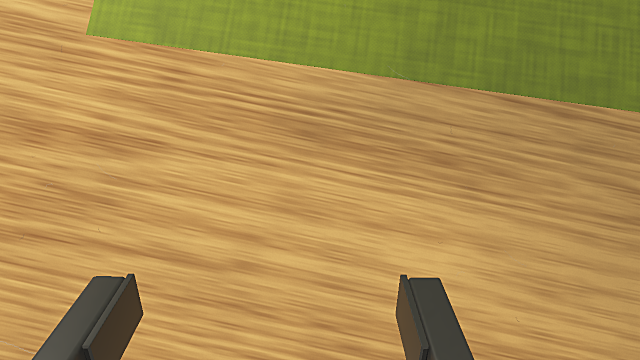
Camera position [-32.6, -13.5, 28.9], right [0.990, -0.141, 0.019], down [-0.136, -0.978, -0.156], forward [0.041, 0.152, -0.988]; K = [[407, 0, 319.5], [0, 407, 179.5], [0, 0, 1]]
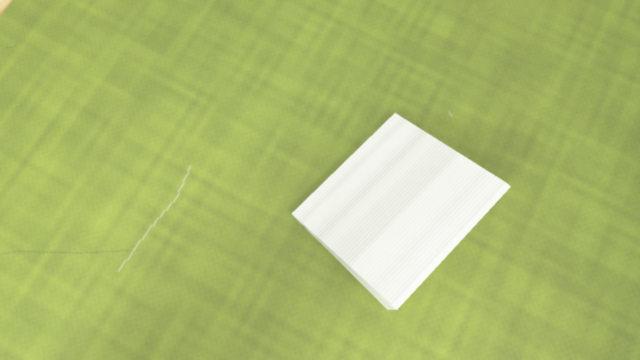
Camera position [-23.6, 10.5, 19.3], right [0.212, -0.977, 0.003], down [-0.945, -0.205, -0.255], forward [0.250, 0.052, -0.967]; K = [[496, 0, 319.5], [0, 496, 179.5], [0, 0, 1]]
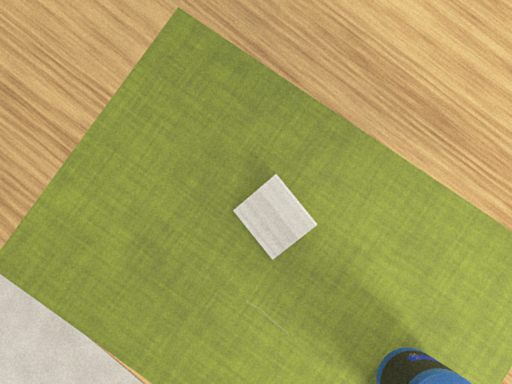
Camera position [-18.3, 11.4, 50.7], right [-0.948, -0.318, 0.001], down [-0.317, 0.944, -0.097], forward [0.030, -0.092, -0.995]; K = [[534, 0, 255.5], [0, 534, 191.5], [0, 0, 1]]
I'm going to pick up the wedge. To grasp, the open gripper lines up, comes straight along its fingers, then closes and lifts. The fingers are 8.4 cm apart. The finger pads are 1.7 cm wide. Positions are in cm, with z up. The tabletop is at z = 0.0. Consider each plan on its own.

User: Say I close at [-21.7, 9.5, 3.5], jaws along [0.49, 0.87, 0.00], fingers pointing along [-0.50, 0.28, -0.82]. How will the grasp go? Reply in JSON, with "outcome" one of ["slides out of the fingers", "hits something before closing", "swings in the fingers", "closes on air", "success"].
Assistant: {"outcome": "closes on air"}

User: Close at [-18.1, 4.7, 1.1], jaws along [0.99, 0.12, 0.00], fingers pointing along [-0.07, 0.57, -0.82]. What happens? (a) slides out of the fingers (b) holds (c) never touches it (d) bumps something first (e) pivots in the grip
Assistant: a
